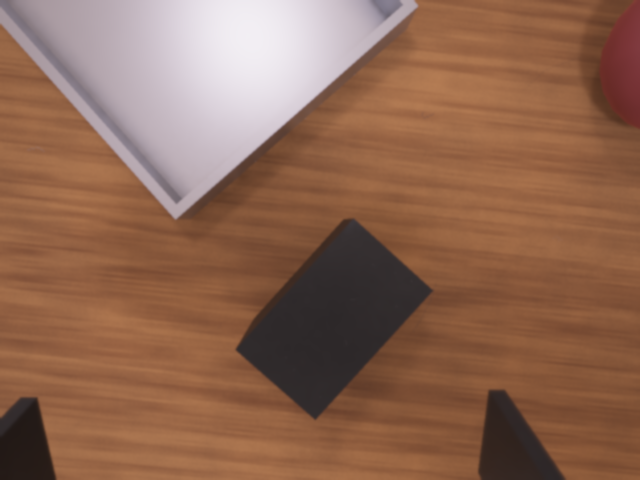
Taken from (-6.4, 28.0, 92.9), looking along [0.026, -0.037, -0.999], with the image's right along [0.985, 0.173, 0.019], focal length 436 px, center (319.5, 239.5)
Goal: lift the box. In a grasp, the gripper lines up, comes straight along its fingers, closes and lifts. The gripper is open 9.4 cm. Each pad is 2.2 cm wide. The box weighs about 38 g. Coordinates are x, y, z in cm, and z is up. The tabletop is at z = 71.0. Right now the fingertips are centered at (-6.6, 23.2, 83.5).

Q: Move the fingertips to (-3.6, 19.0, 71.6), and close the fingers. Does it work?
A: No.

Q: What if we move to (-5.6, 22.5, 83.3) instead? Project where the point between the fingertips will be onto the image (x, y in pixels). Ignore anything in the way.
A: (303, 467)

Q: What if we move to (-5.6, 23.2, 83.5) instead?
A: (310, 441)

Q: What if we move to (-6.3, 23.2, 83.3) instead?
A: (280, 433)

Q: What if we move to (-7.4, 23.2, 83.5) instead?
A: (228, 428)
